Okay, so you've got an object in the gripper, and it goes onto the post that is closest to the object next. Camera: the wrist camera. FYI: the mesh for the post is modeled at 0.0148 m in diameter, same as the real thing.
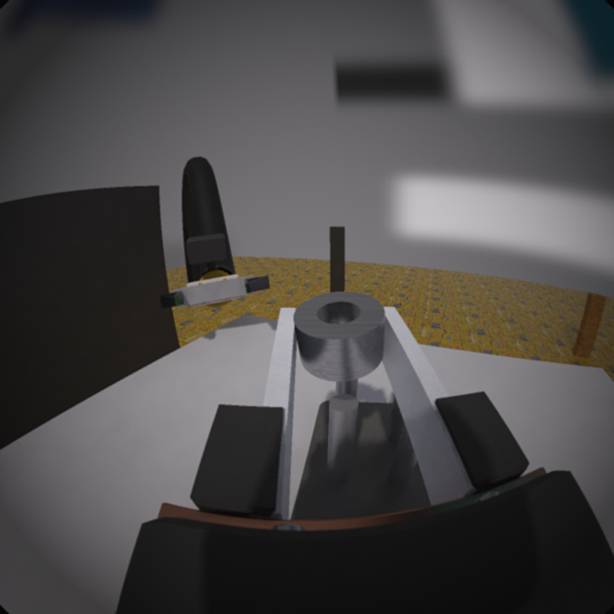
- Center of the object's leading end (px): (341, 352)
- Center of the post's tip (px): (344, 402)
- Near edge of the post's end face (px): (343, 411)
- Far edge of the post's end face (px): (344, 393)
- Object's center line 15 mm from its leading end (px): (339, 324)
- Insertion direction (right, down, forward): [0.02, 0.95, 0.32]
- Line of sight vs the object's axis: 51°
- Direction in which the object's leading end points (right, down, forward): [0.13, 0.87, 0.48]

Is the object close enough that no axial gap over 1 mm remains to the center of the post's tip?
No
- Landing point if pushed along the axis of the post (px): (339, 405)

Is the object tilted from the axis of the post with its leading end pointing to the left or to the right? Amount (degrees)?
Right, 4°

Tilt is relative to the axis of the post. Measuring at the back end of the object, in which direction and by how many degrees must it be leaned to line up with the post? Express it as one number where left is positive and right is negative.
-4°

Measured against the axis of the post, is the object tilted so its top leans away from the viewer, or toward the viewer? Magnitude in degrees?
Toward, 11°

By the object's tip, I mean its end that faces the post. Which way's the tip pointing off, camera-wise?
Away from the camera.

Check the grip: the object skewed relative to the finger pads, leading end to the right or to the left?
Right

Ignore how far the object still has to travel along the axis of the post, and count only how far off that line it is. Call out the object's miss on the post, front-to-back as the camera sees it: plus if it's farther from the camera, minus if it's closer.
-3 mm

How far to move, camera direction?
3 mm away from the camera.
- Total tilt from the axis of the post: 12°
